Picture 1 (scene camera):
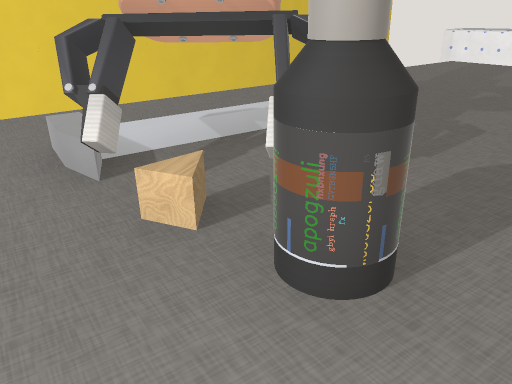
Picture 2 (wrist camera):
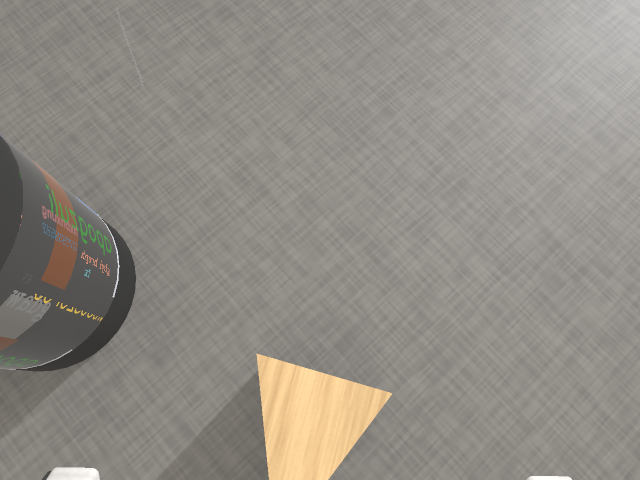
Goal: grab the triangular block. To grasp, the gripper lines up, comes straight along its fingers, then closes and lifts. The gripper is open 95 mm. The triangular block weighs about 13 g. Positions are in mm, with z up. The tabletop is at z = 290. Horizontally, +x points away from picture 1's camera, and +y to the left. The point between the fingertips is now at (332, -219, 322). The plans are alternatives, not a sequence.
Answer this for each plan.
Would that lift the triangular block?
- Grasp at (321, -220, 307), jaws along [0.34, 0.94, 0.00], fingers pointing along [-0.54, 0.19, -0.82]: Yes.
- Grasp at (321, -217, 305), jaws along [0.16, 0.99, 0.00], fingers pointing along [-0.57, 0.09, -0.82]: Yes.
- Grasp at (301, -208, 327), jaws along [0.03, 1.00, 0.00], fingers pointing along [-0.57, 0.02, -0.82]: No.
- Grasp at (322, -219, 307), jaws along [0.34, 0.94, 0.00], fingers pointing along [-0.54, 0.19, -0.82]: Yes.
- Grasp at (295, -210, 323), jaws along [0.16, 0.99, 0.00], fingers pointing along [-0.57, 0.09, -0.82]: No.
